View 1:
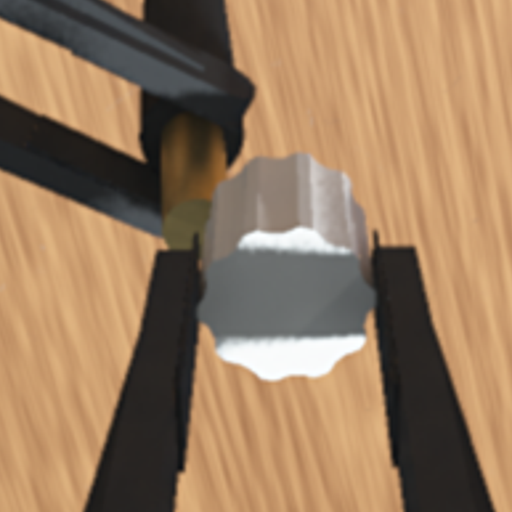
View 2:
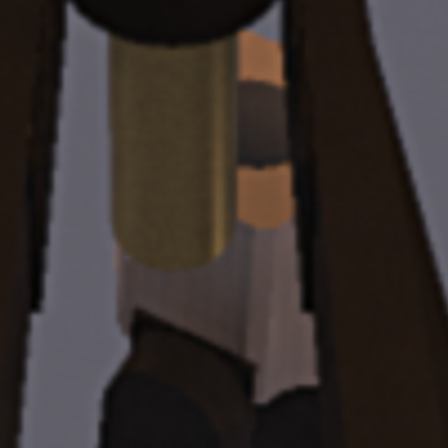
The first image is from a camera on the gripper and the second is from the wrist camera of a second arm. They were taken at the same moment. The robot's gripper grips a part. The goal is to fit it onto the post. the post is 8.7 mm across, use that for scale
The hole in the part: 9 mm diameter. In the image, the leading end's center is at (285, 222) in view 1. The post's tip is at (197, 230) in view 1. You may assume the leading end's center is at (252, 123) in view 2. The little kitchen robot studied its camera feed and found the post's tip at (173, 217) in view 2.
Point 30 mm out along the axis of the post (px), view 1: (207, 403)
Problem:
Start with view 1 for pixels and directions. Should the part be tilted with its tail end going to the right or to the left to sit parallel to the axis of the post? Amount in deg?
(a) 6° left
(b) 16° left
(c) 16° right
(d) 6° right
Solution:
d
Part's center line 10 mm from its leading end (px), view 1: (286, 271)
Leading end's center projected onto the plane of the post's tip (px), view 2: (252, 111)
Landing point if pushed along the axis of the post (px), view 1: (284, 217)
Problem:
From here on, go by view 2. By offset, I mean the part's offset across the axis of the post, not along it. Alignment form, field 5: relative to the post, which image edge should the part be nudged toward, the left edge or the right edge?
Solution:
Left edge
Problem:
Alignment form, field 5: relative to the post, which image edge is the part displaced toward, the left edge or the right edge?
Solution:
Right edge
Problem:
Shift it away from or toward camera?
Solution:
Toward
